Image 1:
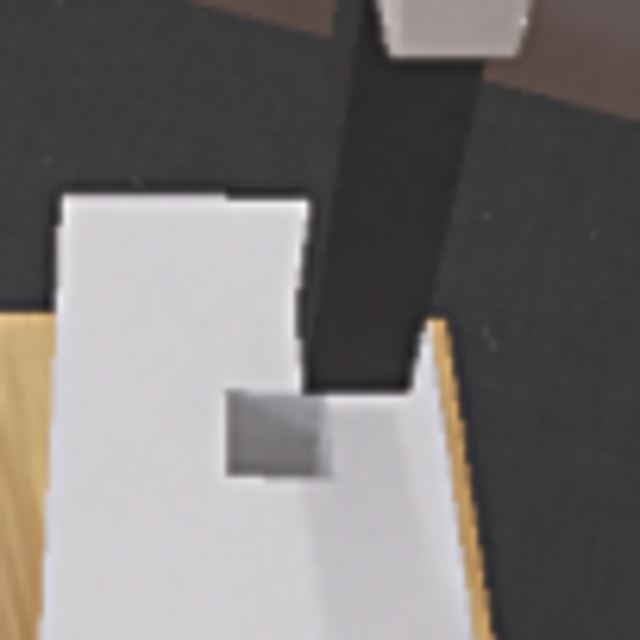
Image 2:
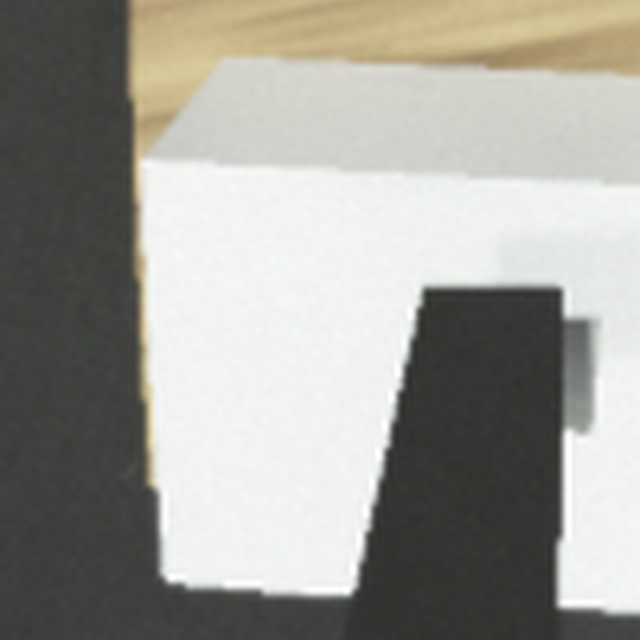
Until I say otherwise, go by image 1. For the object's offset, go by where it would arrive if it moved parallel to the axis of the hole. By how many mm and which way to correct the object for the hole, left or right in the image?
8.6 mm left
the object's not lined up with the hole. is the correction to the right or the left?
to the left
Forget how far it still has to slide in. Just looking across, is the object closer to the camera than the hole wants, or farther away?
farther away
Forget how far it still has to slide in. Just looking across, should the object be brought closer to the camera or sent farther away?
closer
